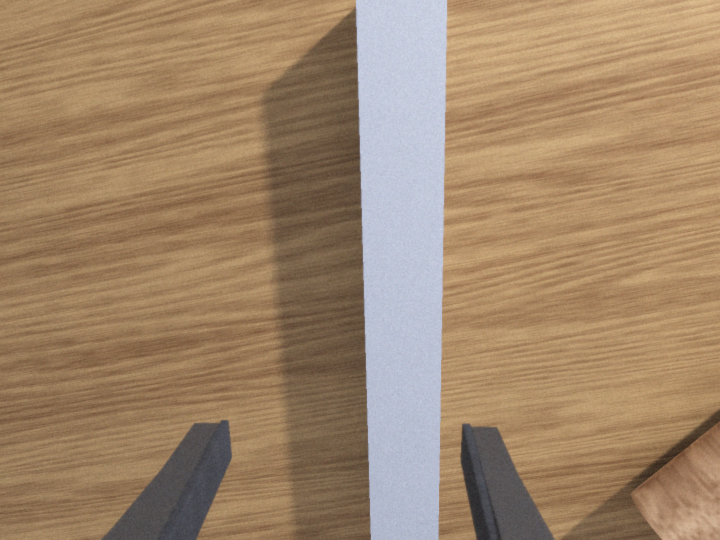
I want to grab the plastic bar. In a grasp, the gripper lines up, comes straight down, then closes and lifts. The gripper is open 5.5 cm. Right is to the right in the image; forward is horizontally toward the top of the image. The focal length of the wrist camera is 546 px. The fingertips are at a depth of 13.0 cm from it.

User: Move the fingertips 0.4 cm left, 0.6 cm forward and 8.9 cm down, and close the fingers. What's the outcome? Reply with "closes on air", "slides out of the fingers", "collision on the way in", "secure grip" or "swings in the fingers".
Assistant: collision on the way in

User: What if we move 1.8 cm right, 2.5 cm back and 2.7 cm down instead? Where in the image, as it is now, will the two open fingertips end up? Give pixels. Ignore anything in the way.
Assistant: (319, 459) and (504, 462)

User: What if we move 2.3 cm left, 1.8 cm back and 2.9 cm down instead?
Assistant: (187, 431) and (368, 434)

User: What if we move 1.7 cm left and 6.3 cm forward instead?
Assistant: (130, 176) and (393, 174)

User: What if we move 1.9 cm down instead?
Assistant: (249, 398) and (451, 400)

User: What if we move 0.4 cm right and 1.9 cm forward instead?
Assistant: (243, 369) and (484, 371)

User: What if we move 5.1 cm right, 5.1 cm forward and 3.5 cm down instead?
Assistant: (440, 203) and (648, 202)
